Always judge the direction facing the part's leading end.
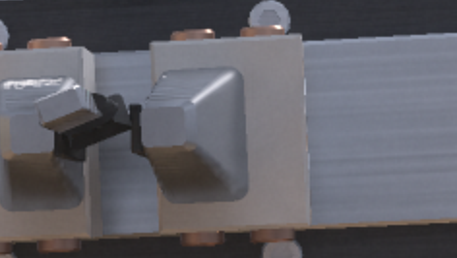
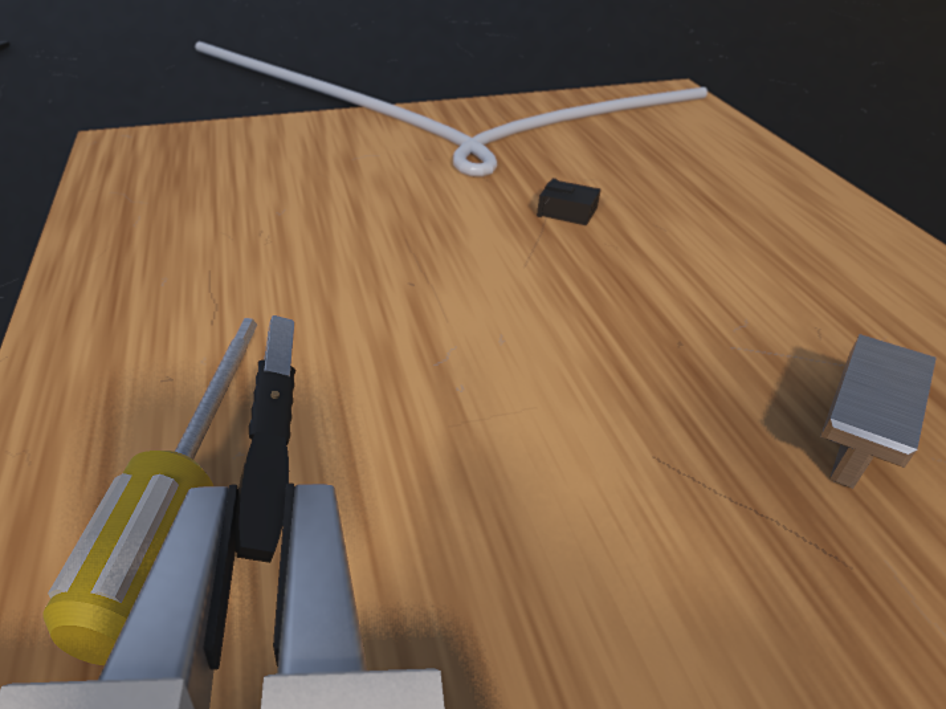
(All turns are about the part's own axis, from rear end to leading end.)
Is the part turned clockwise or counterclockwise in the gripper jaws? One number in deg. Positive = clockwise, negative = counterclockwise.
-19
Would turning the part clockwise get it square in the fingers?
Yes
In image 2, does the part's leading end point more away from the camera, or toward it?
Away
